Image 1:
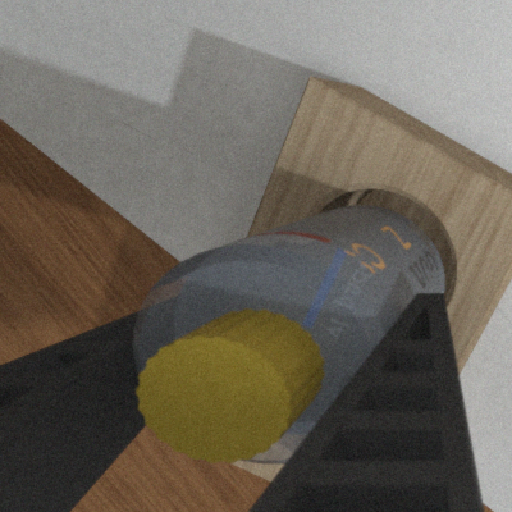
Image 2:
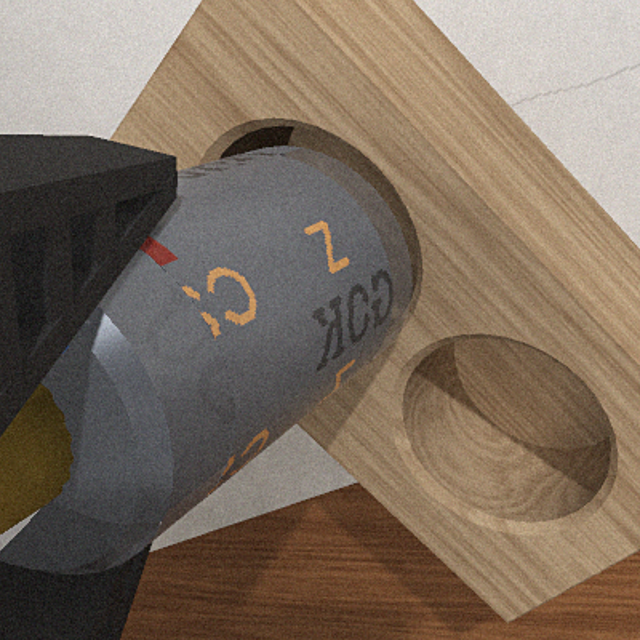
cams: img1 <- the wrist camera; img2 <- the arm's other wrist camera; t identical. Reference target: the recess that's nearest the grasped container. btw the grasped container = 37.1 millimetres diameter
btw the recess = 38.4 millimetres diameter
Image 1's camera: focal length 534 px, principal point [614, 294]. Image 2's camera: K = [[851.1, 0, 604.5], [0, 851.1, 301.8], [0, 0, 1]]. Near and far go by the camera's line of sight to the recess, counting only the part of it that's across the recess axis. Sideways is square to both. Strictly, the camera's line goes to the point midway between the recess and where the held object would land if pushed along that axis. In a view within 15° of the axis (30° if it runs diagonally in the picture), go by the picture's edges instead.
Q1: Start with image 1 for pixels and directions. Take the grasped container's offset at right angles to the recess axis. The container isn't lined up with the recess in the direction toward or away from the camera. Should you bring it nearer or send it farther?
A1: Nearer

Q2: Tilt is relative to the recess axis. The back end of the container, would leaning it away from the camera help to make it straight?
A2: Yes

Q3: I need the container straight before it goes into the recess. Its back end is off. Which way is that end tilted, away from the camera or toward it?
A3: Toward the camera.

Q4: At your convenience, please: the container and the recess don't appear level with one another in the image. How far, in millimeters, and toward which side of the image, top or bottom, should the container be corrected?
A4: Toward the top, 2.2 mm
